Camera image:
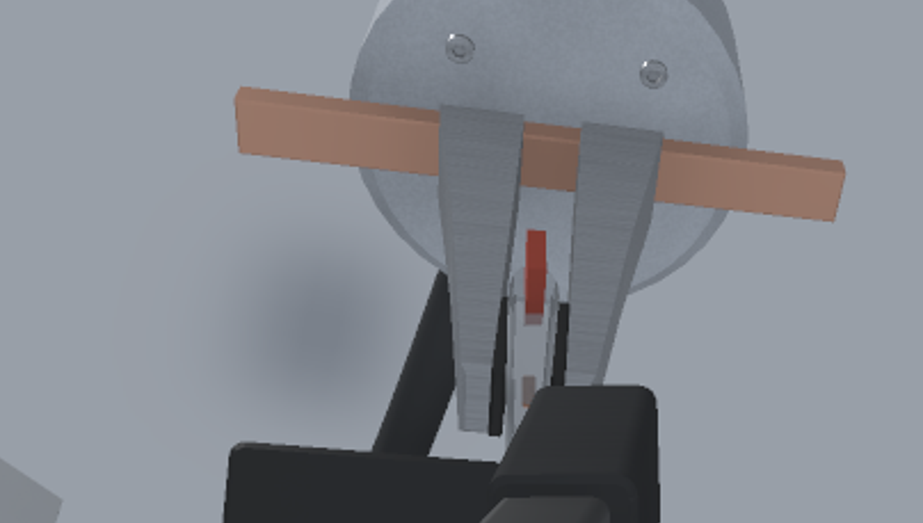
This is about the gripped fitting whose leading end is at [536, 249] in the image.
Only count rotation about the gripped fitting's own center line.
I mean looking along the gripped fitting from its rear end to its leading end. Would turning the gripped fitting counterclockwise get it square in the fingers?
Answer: yes
